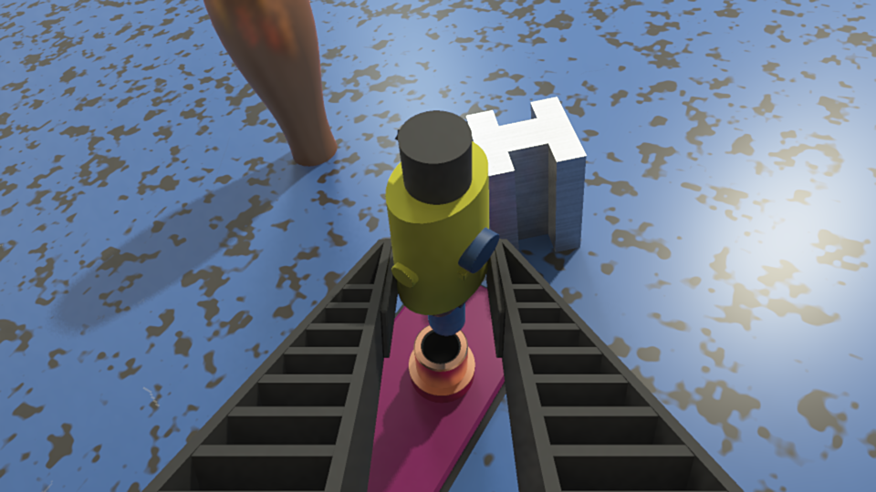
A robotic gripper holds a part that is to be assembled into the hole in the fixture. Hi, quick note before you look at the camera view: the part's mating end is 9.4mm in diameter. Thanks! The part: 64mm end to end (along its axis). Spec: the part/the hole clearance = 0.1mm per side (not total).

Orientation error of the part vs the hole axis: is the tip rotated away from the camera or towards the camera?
away
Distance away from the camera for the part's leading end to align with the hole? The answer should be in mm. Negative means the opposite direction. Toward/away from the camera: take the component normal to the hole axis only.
-3
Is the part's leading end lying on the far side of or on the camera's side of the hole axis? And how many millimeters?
3 mm to the far side
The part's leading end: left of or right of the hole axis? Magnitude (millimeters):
2 mm right
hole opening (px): (440, 345)
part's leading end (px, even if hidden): (446, 319)
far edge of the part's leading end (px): (446, 304)
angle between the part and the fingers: 61.8°
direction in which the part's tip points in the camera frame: [0.04, 0.57, 0.82]
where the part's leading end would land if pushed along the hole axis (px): (447, 336)
